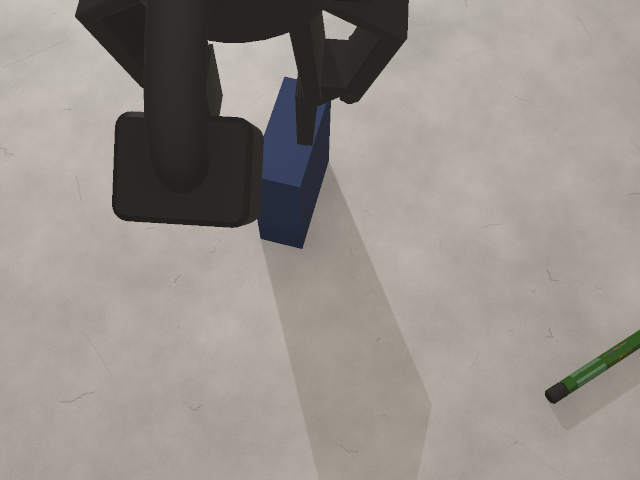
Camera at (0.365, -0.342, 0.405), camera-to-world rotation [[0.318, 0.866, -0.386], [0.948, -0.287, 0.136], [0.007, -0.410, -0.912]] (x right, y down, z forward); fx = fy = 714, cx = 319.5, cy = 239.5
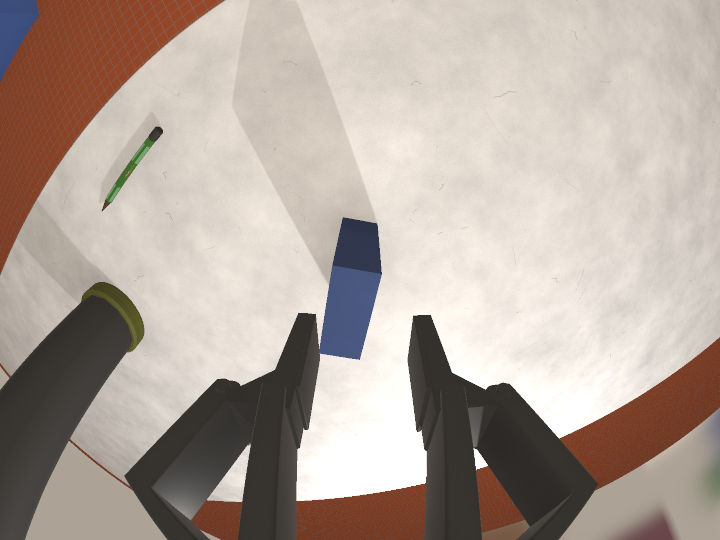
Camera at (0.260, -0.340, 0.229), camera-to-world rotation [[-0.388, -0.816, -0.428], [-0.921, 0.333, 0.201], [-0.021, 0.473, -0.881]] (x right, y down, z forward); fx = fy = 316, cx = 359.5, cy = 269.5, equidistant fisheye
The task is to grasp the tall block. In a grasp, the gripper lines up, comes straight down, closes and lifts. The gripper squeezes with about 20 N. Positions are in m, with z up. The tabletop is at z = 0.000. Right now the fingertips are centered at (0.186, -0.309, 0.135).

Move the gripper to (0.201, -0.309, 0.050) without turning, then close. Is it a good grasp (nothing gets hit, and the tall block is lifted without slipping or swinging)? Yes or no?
No
